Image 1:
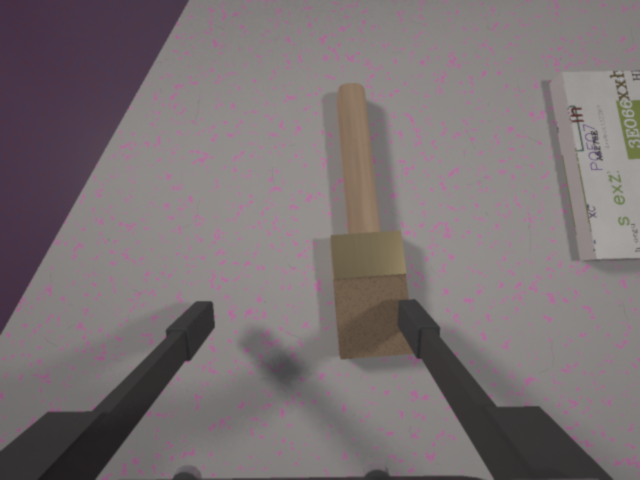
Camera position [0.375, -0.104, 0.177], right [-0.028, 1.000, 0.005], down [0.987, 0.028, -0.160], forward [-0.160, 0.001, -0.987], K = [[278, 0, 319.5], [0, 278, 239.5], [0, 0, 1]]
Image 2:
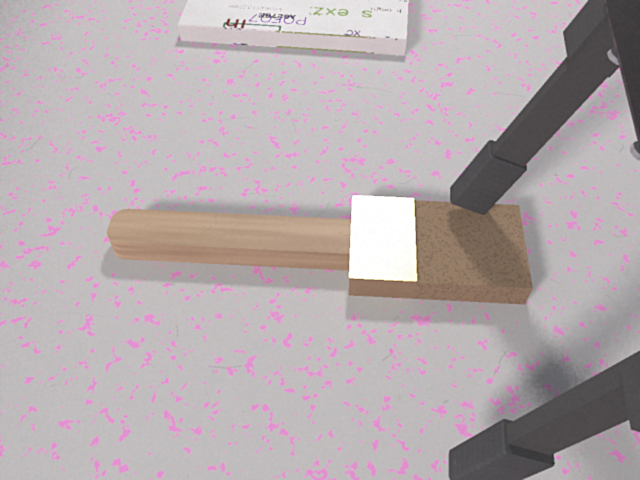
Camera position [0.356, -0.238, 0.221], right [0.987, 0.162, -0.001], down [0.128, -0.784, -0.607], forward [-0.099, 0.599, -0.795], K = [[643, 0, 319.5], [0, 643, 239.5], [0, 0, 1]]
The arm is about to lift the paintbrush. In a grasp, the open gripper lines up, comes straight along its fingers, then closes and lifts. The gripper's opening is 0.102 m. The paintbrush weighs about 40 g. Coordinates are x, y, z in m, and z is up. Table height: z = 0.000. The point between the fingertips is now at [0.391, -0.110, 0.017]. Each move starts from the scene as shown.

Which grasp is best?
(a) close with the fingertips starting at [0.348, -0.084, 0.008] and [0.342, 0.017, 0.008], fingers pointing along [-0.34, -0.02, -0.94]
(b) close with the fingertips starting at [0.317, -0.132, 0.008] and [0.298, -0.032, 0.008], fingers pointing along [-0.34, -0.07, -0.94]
(b)

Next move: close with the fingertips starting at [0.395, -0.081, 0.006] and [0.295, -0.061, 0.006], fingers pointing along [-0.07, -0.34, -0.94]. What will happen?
A finger hits the paintbrush on the way in.

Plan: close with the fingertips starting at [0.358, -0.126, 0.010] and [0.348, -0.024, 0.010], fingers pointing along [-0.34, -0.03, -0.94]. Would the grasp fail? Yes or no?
No

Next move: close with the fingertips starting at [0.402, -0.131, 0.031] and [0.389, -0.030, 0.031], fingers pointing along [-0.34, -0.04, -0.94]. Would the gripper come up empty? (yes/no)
yes

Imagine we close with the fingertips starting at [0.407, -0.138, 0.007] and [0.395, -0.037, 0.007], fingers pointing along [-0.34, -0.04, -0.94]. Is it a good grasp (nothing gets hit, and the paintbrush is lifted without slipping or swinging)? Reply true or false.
true

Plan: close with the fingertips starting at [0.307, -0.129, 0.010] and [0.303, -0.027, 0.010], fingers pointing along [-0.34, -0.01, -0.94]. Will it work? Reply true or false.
true
